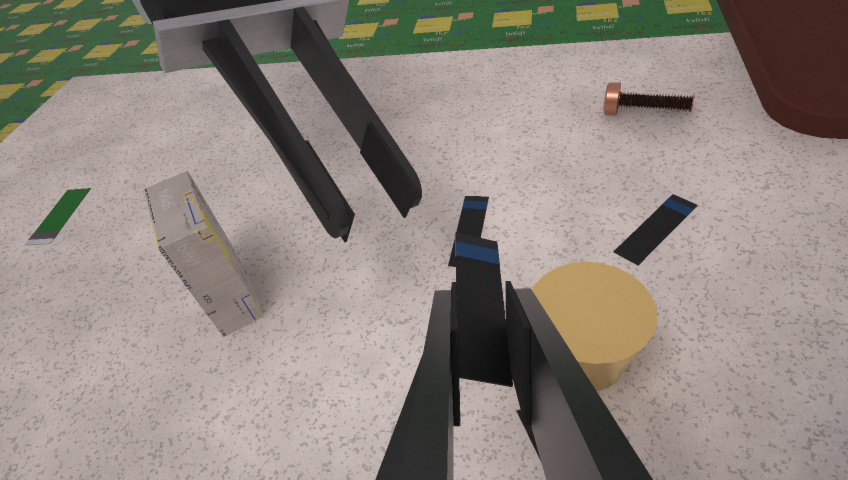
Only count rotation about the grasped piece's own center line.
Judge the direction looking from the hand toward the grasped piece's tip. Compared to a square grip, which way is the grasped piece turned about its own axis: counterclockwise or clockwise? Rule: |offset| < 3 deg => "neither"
clockwise
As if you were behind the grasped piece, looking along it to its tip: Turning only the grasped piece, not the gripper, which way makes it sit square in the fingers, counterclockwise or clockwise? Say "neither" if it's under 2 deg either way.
counterclockwise
